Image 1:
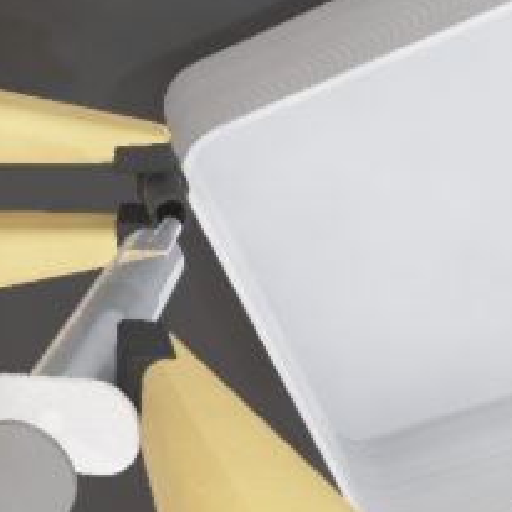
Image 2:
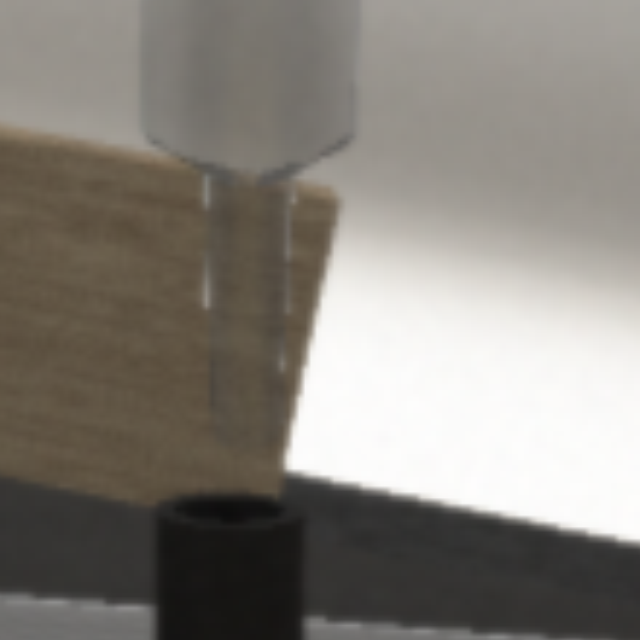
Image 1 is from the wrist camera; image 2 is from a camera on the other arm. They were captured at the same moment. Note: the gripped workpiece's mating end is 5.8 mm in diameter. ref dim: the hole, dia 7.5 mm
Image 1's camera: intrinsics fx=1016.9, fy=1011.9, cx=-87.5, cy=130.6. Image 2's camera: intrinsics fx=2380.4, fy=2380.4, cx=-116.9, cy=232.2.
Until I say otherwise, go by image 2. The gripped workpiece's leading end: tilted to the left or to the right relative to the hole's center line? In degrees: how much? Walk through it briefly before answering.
Leading end at x=245, y=434
20 mm back along its center line: x=249, y=159
If it were straight, that would be at x=246, y=140
The difference has a component of 2.4 px to the right
At about 15.41 px/mm, that's 2.4 / 15.41 = 0.2 mm
Its tail end leans asin(0.2 / 20) = 1° that way, so its leading end points to the left
So: 1 degree left

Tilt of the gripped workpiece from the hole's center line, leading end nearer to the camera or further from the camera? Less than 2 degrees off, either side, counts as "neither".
Further

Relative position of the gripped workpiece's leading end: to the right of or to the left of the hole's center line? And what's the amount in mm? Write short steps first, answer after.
Leading end at x=245, y=434, hole at x=229, y=509
Gap along the axis ≈ 5.3 mm
Pushed straight in, it lands at x=245, y=511
Its miss has a component of 16.0 px to the right
Scale that way ≈ 14.83 px/mm
Offset = 16.0 / 14.83 = 1.1 mm
So: 1.1 mm right

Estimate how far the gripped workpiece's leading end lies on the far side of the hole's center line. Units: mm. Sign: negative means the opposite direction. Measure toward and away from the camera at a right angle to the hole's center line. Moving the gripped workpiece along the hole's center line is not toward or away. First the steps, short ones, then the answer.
Image 2: leading end at x=245, y=434, hole at x=229, y=509
Image 1: leading end at x=171, y=226, hole at x=171, y=214
Let g be the gap along the axis, d the offset away from image 2's camera, and s the offset to the right in image 2
s ≈ 1.1 mm
In image 2 it looks 5.1 mm out along the axis: 0.97 g + 0.23 d = 5.1
In image 1 it looks -0.7 mm across the axis (right is positive): 0.95 d - 0.32 s = -0.7
Solving: g = 5.3 mm, d = -0.4 mm
So: -0.4
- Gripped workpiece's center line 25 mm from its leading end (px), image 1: x=149, y=262
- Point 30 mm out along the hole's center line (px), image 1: x=185, y=259
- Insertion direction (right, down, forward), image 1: [0.14, -0.24, 0.96]
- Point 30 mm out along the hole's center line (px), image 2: x=230, y=69
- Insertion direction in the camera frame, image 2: [0.02, 0.99, 0.12]
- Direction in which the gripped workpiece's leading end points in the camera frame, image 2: [0.05, 0.92, 0.39]
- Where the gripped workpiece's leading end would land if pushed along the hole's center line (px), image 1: x=169, y=218

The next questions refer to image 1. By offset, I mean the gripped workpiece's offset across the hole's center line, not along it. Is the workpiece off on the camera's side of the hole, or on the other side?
the other side

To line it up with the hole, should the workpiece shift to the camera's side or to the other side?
the camera's side
